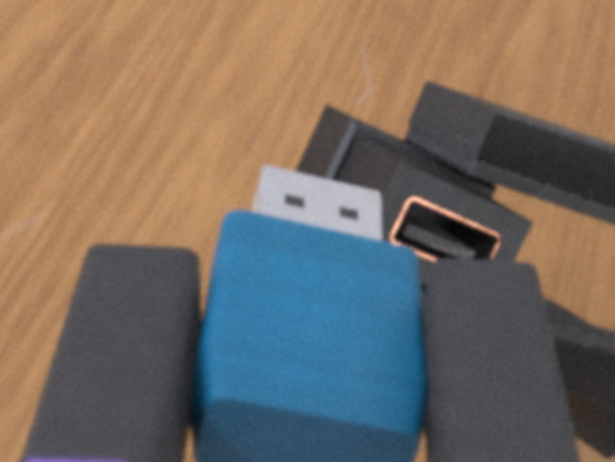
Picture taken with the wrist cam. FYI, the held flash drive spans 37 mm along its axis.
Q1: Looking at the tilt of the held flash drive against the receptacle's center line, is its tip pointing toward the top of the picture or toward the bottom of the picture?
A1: Up
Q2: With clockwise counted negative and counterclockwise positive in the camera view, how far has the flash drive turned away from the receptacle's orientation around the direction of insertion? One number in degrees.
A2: +14.7°
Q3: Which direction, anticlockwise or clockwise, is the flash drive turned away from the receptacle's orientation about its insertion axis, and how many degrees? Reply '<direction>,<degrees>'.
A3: anticlockwise,14.7
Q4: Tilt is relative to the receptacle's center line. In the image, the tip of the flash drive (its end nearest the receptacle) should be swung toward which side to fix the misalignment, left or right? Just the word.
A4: left
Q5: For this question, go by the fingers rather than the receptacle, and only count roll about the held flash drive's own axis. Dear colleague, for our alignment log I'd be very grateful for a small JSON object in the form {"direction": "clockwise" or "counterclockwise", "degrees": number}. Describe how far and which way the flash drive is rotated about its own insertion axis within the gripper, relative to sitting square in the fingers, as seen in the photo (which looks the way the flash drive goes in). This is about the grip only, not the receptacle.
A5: {"direction": "clockwise", "degrees": 11.9}
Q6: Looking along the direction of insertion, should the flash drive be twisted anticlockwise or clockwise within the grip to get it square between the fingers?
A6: anticlockwise
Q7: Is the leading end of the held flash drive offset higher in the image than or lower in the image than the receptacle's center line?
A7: Higher
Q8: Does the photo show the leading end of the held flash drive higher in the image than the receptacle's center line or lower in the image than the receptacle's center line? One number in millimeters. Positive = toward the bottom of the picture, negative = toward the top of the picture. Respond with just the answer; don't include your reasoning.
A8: -9.2
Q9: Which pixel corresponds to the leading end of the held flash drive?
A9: [317, 196]
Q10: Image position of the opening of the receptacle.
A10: [446, 238]
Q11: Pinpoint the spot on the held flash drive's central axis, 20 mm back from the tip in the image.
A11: [312, 315]
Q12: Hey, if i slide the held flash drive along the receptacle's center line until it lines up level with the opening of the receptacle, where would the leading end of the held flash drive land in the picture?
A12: [291, 175]
